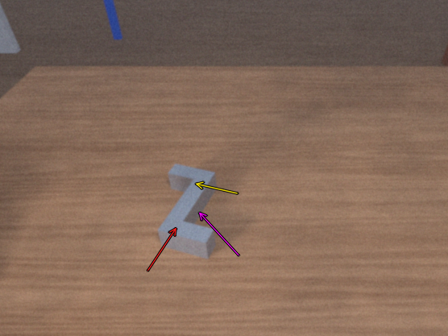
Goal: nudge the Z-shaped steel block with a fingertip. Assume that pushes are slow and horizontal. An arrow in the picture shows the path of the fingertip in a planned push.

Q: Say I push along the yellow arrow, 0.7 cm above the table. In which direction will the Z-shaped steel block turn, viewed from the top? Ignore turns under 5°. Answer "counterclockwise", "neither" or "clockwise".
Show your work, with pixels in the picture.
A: The push goes from (237, 193) to (196, 183).
In the picture, it goes mostly left.
The center of mass is at (190, 207).
The push's line passes above the center of mass.
Pushing left, above the center of mass, turns it counterclockwise.
Answer: counterclockwise
